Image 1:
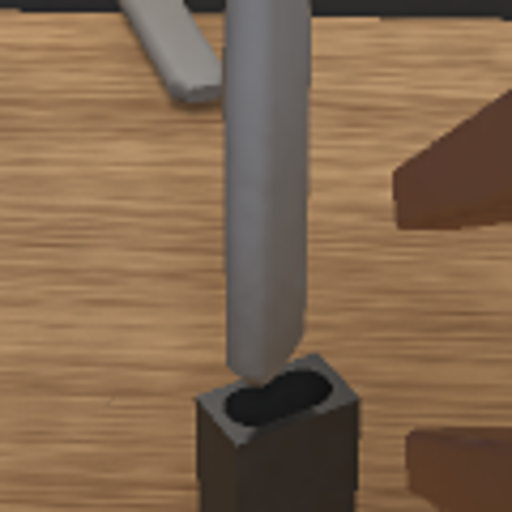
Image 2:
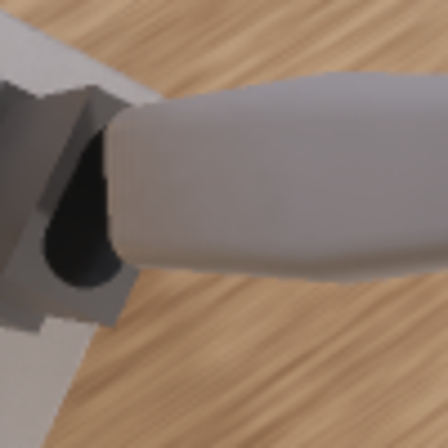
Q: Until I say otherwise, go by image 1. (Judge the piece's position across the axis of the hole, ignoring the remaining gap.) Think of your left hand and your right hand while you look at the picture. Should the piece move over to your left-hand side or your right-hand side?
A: It should move over to the right-hand side.
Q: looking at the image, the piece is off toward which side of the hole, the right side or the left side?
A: the left side
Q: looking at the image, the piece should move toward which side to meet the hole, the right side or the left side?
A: the right side
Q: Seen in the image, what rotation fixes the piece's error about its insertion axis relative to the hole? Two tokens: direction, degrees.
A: clockwise 30
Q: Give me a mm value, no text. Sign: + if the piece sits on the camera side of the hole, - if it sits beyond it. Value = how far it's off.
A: 1.1
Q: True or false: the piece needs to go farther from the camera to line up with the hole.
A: True
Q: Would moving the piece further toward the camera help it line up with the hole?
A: No
